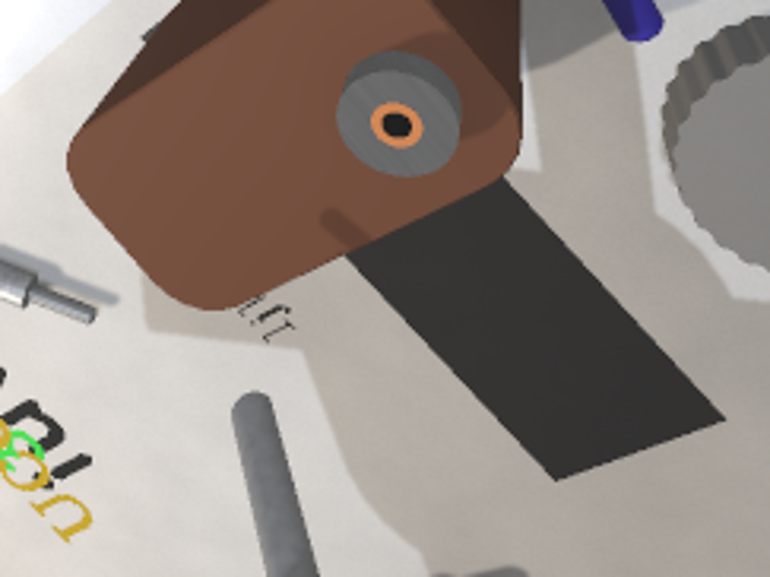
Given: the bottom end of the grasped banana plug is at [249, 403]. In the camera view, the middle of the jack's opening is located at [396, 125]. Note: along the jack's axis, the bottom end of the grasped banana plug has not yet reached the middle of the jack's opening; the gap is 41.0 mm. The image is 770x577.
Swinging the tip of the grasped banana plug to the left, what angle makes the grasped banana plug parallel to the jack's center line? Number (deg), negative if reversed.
-30
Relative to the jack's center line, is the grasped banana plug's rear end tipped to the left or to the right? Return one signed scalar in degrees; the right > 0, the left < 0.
30
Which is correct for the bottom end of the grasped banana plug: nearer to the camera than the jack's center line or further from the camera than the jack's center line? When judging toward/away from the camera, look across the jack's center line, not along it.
further
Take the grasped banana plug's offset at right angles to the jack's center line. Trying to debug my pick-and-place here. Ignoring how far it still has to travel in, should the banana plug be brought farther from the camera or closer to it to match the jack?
Closer
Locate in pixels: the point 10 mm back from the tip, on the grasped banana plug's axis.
[277, 514]
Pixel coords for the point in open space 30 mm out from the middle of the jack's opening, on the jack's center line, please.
[358, 308]
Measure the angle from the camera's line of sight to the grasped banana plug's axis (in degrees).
53
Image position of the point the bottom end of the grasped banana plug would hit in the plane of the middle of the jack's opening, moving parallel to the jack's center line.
[336, 128]
